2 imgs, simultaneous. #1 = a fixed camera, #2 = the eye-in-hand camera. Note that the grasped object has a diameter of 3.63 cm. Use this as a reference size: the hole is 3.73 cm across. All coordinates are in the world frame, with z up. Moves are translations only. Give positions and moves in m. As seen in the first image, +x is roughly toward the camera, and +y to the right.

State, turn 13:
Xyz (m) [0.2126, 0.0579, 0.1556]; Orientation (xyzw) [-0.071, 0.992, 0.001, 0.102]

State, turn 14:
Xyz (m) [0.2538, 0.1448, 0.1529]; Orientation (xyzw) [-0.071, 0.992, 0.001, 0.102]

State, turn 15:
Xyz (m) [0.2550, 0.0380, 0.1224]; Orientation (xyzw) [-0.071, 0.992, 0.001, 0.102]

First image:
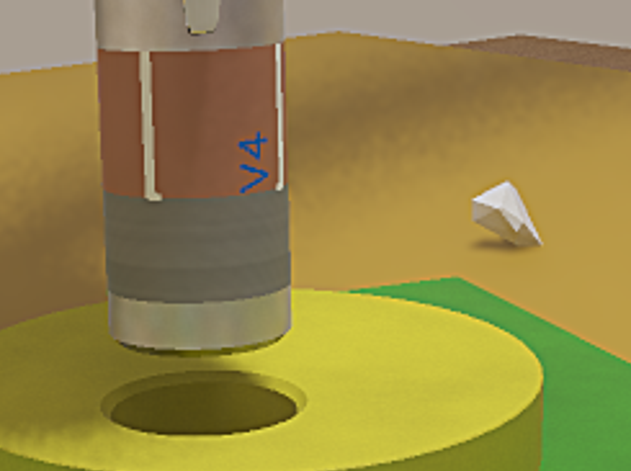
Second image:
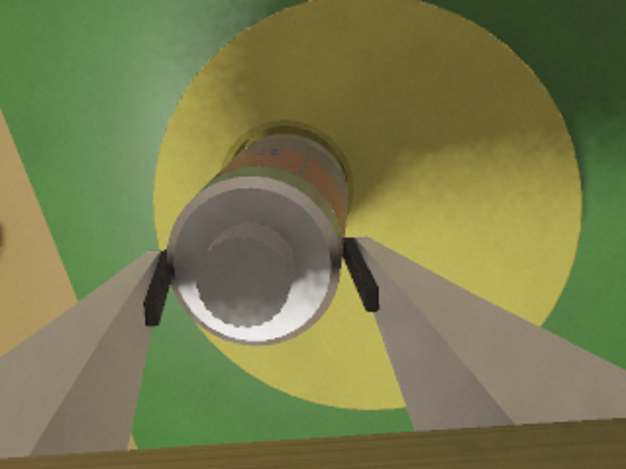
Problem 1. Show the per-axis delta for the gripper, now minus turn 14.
[0.0012, -0.1068, -0.0305]
